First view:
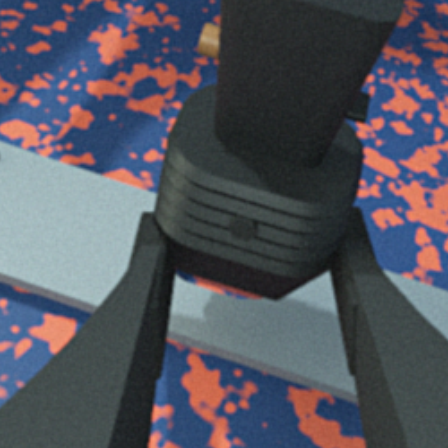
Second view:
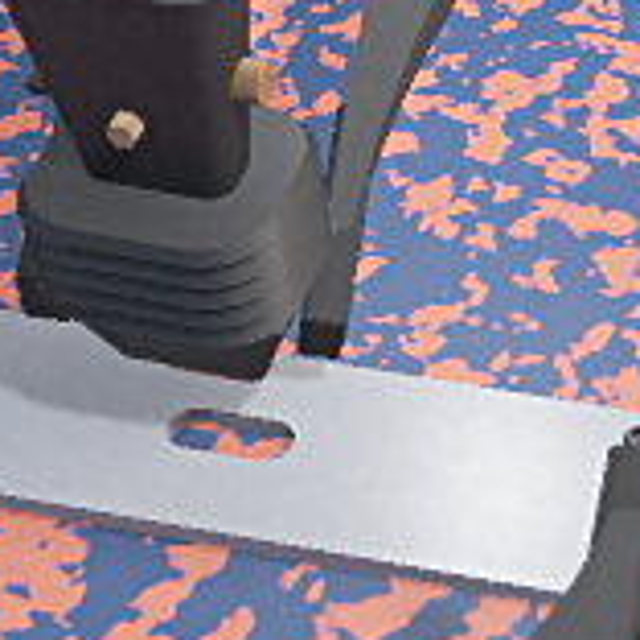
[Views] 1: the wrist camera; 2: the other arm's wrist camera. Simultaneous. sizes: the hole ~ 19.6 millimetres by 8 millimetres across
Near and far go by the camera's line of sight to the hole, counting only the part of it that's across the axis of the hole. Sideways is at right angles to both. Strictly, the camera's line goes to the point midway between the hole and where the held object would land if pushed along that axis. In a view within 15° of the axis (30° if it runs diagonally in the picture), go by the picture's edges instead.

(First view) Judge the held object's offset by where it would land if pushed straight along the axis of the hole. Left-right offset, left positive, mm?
-3.4 mm
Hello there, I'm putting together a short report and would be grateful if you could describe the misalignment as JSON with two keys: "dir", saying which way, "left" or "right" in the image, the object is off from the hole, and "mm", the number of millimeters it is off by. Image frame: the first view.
{"dir": "right", "mm": 3.4}
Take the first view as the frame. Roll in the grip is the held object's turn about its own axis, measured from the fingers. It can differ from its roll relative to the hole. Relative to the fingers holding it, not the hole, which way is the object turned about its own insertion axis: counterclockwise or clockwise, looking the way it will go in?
Clockwise
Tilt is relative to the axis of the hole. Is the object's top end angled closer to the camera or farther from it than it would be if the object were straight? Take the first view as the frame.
It's angled farther from the camera.
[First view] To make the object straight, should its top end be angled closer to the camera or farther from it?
It should be angled closer to the camera.
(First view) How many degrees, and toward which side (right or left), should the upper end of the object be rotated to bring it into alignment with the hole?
2° to the right
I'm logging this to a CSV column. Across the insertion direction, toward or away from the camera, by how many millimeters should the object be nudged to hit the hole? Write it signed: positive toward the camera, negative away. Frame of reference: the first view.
-6.3
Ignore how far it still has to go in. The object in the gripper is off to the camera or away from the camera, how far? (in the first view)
To the camera, 6.3 mm.
